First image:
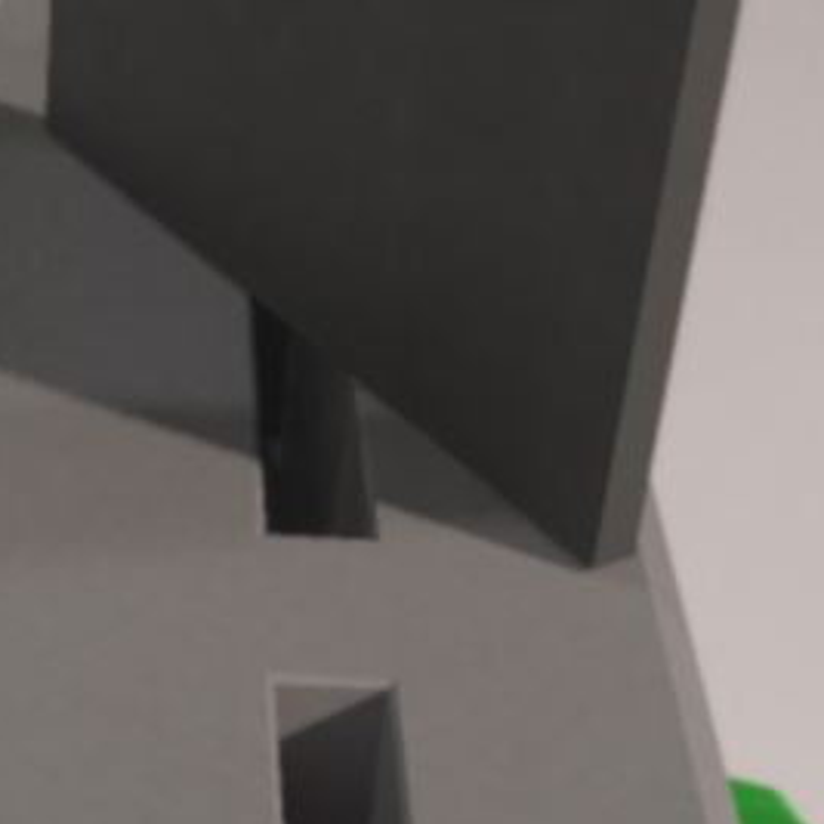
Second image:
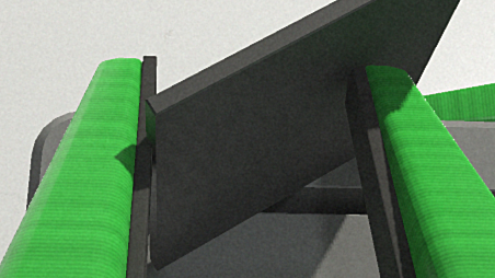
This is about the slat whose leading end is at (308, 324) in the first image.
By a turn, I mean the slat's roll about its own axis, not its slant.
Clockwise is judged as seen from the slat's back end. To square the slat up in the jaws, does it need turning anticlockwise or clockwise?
Clockwise
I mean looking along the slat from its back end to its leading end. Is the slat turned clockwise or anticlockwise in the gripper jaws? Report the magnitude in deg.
Anticlockwise, 32°
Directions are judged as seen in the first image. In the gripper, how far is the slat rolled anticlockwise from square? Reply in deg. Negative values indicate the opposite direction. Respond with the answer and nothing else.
32
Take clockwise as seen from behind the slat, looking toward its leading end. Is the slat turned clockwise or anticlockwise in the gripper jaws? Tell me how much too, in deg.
Anticlockwise, 32°
